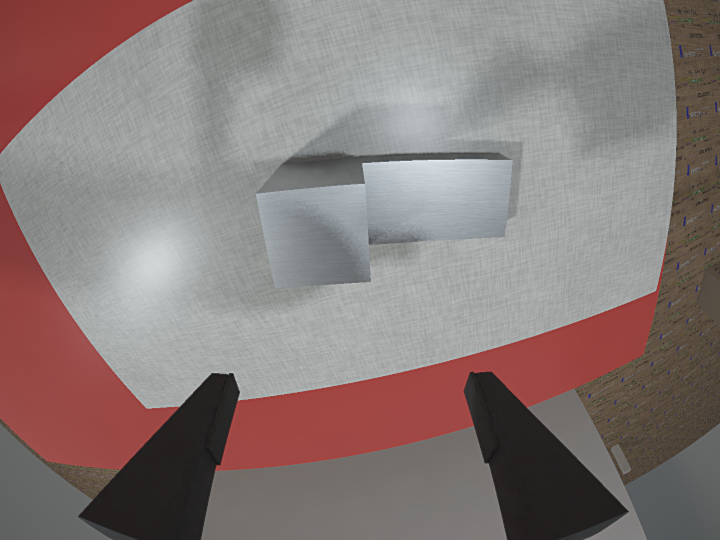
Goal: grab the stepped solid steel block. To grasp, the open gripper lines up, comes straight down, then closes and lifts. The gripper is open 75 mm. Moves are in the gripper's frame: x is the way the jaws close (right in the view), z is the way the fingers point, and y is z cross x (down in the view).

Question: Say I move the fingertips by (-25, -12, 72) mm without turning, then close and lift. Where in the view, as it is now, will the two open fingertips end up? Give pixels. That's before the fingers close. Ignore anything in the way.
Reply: (223, 249) and (376, 247)

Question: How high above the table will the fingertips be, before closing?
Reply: 35 mm

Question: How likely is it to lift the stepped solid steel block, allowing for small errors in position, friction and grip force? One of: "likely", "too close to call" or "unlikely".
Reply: too close to call
